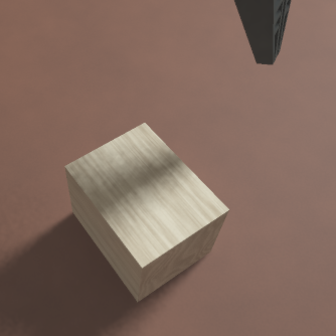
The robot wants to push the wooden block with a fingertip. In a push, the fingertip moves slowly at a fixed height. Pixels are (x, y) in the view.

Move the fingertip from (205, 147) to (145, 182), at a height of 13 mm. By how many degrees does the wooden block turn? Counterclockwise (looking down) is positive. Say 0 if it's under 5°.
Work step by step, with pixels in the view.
In the view, it goes mostly left.
The center of mass is at (141, 211). Projected to the push's height, it's at (140, 217).
The push's line passes above the center of mass.
Pushing left, above the center of mass, turns it counterclockwise.
Answer: 34
